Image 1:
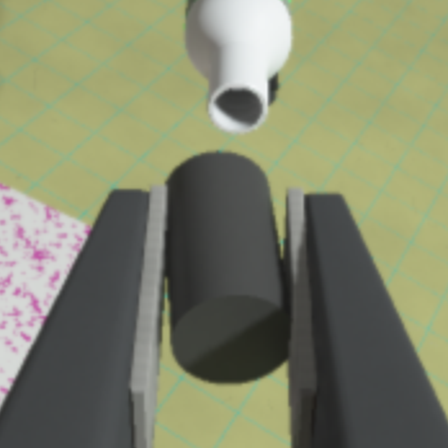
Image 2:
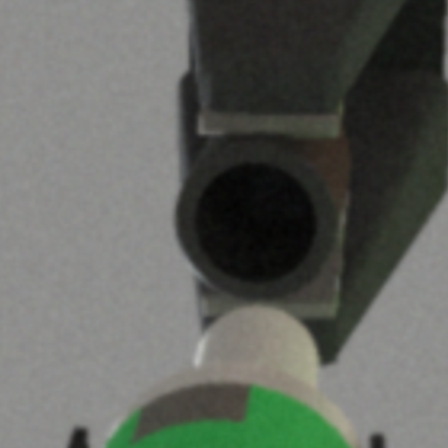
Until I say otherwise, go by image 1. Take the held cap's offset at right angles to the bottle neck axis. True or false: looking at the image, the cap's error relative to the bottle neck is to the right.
False
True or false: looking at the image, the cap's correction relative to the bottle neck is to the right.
True
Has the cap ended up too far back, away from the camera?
No
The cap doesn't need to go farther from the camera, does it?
Yes, it does.
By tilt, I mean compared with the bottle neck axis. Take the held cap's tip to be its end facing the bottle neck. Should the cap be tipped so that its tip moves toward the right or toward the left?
Its tip should move toward the right.
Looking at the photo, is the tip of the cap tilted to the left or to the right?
To the left.
